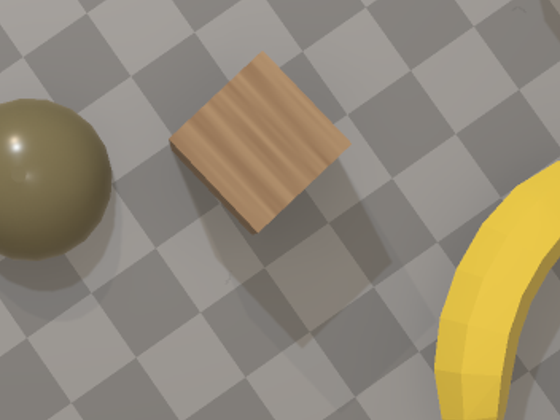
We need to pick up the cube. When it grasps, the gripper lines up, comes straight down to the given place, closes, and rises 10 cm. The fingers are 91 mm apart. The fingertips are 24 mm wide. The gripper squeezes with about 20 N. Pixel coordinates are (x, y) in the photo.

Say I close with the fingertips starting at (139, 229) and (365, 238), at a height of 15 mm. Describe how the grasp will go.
It slips out as the fingers close.
